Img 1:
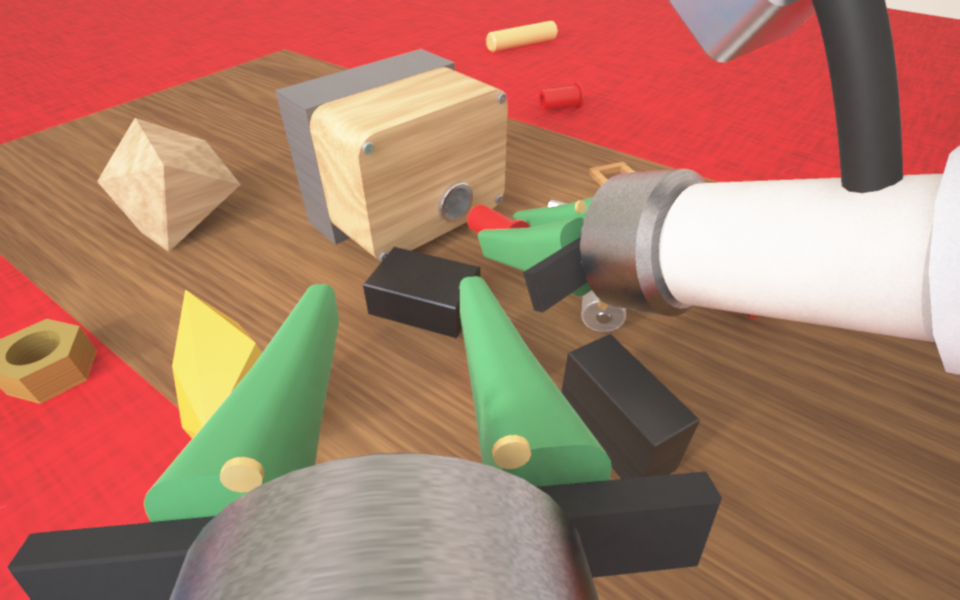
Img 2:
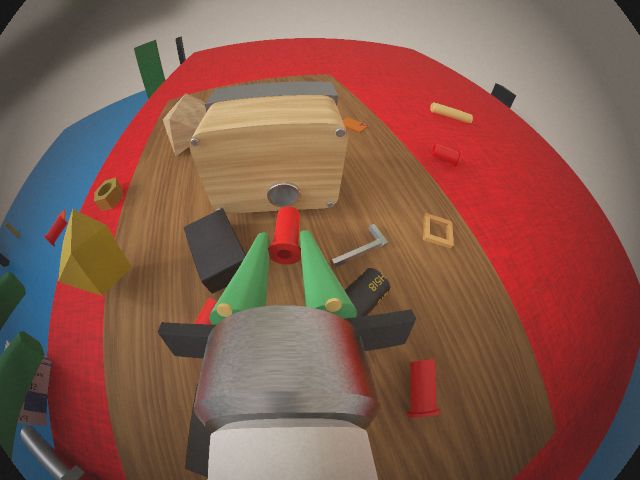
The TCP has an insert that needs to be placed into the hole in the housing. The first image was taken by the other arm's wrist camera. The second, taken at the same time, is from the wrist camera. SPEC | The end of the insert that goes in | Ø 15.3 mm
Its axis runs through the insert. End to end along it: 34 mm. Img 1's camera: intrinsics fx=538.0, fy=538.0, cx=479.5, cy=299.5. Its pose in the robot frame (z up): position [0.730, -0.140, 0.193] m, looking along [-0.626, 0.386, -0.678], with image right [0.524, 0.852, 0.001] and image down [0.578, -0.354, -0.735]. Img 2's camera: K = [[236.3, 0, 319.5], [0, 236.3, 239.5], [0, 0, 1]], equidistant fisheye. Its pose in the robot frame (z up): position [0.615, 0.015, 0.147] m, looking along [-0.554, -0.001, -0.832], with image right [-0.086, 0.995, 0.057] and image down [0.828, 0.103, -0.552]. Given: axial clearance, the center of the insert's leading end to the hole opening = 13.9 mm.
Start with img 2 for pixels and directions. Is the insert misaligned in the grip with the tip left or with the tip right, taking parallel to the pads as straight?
right

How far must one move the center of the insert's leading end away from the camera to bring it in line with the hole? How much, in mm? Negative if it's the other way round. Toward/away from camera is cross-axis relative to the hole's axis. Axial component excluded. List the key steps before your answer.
Img 2: tip at (288, 214), hole at (283, 196)
Img 1: tip at (478, 217), hole at (457, 203)
Let g be the gap along the axis, d the offset away from img 2's camera, and s the offset to the right in img 2
s ≈ 3.4 mm
In img 2 it looks 12.6 mm out along the axis: 0.72 g + 0.7 d - 0.01 s = 12.6
In img 1 it looks 0.5 mm across the axis (down is positive): 0.74 d - 0.68 s = 0.5
Solving: g = 13.9 mm, d = 3.8 mm
So: -3.8

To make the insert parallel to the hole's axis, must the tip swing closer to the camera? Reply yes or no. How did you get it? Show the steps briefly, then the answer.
If it were straight, the insert would be seen about 50° from end-on
It's seen about 44° from end-on
Its tail end leans 50 - 44 = 6° closer to the camera, so its tip points farther from the camera
So: yes

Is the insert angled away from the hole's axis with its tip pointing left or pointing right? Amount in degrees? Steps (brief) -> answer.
Tip at (288, 214)
30 mm back along its center line: (285, 249)
If it were straight, that would be at (290, 253)
The difference has a component of 4.9 px left
At about 1.66 px/mm, that's 4.9 / 1.66 = 3.0 mm
Its tail end leans asin(3.0 / 30) = 6° that way, so its tip points right
So: right, 6°
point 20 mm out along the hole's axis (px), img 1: (481, 218)
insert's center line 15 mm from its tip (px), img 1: (494, 226)
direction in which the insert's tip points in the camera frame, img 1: [-0.60, -0.45, 0.67]
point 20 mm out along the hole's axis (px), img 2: (283, 218)
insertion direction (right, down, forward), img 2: [-0.10, -0.83, 0.54]
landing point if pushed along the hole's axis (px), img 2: (288, 200)
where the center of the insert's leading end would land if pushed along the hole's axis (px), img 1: (462, 207)

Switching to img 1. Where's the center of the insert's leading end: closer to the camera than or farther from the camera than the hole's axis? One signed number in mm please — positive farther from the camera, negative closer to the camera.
5.0

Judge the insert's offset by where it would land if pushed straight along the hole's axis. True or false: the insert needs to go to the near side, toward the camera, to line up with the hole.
True
